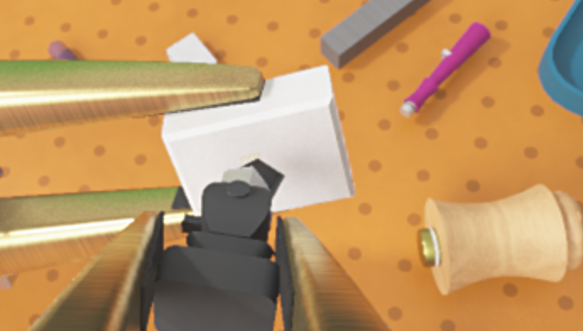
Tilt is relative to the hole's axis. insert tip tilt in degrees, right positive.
9

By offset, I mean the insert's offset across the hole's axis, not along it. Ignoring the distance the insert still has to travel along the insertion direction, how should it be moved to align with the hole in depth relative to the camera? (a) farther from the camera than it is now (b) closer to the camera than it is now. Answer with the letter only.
a

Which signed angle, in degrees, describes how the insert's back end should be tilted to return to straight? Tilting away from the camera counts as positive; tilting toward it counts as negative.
-2°

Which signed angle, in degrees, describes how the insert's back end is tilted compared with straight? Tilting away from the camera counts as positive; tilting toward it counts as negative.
+2°

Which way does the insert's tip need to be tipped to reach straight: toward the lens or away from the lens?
Away from the lens, by 2°.

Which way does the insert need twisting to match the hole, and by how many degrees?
Counterclockwise, 18°

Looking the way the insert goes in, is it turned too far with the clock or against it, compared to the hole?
With it

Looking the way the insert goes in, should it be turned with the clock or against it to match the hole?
Against it

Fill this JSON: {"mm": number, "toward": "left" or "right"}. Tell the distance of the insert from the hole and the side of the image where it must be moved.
{"mm": 2.8, "toward": "right"}

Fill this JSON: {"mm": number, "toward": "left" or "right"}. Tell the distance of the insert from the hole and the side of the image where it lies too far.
{"mm": 2.8, "toward": "left"}
